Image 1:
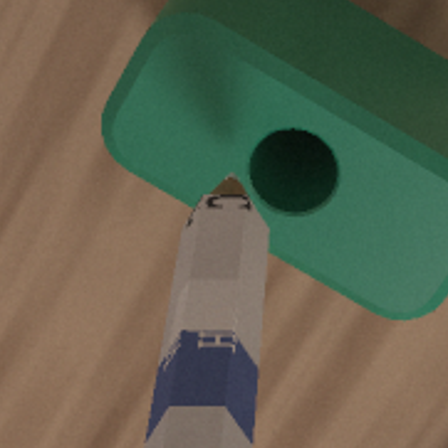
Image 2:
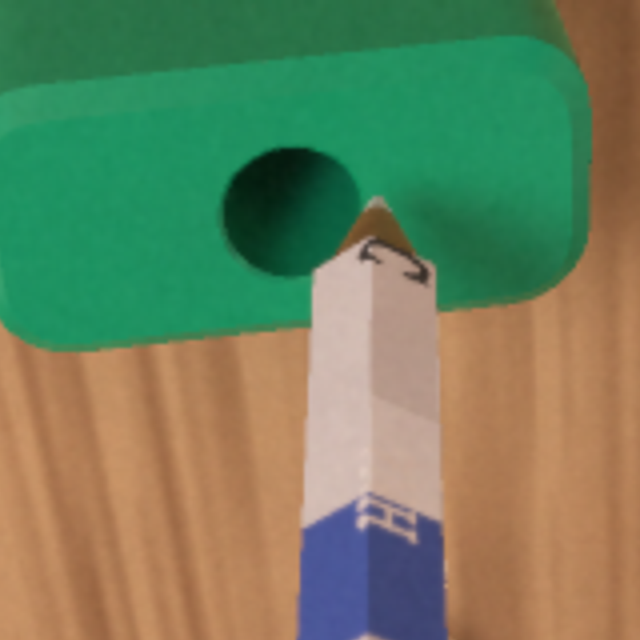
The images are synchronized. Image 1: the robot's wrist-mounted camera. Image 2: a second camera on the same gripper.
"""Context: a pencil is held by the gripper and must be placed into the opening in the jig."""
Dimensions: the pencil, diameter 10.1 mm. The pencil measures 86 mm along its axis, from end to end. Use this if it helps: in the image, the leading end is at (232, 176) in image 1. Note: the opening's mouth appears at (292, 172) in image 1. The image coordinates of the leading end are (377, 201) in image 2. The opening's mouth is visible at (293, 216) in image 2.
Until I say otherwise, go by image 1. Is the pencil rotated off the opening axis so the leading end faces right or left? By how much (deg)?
6 degrees left
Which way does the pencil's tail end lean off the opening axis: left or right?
Right
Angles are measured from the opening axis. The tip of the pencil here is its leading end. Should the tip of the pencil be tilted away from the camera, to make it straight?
Yes
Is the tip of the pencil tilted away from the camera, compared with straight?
No
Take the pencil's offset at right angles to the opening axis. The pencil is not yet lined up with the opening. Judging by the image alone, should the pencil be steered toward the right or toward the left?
Toward the right
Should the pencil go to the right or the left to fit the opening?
It should go to the right.
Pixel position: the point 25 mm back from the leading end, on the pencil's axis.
(220, 270)
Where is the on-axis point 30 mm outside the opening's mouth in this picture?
(261, 265)
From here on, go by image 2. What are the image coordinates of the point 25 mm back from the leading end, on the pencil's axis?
(376, 375)
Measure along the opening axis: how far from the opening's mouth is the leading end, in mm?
4.4 mm
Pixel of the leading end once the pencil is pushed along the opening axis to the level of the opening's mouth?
(370, 174)
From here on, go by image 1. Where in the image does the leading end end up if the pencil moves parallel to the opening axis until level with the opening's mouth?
(237, 164)
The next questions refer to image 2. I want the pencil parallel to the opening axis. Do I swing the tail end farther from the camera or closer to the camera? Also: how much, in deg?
2 degrees farther
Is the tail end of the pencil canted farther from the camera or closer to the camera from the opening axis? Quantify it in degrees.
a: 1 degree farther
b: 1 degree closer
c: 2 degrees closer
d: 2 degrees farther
c
